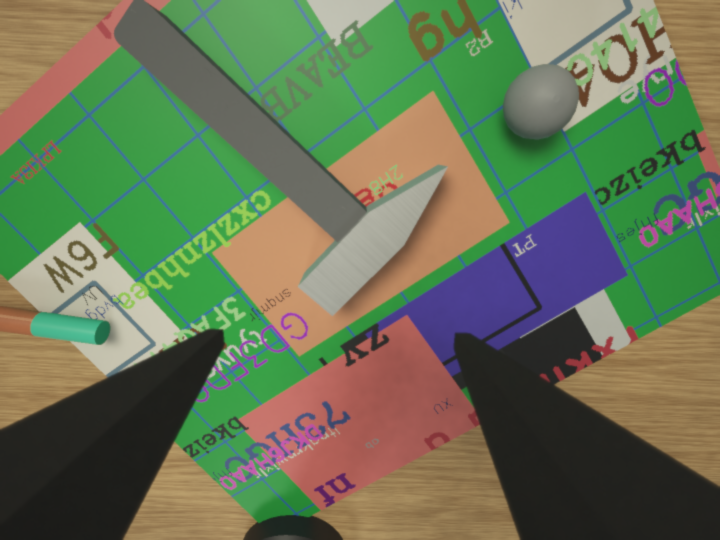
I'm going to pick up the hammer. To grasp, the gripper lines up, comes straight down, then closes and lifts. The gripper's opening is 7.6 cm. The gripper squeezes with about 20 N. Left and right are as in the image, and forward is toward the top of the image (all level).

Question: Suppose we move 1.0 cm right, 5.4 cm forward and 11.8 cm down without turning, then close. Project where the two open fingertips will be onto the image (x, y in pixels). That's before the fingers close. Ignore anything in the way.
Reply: (301, 157) and (431, 159)

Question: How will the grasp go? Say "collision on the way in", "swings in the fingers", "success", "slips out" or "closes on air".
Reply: collision on the way in
